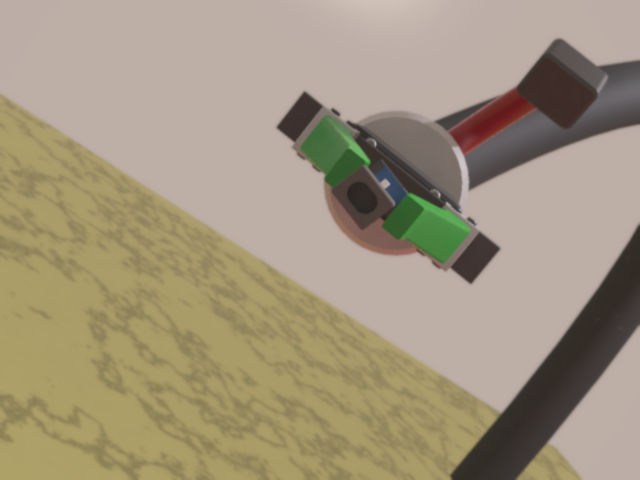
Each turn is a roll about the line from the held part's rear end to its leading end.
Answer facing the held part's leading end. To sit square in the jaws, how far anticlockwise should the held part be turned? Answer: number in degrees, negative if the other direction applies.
13.3
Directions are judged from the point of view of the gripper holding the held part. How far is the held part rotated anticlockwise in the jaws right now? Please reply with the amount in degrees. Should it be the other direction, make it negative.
13.3
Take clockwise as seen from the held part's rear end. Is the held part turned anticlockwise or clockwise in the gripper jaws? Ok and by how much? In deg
Anticlockwise, 13.3°
